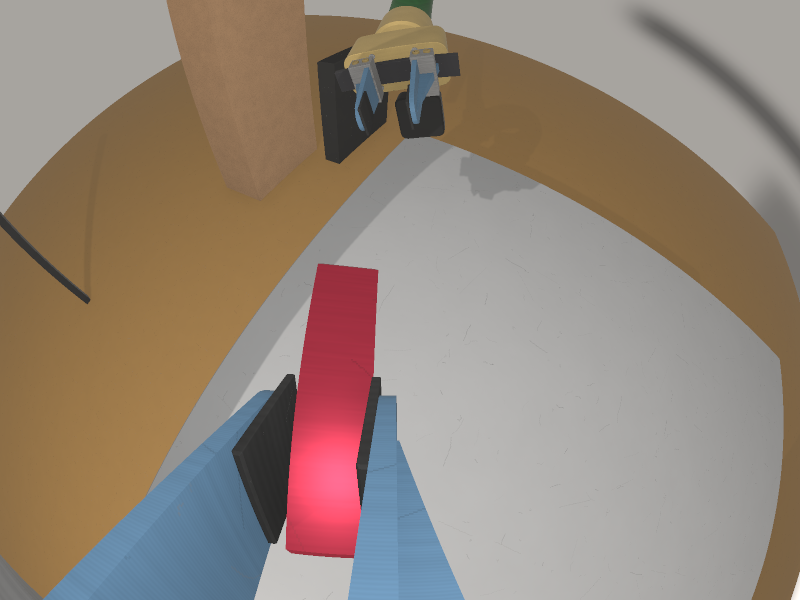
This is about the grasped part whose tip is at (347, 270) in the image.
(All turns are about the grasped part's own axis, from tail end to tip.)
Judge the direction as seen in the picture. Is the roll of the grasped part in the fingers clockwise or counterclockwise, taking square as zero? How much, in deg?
clockwise, 11°
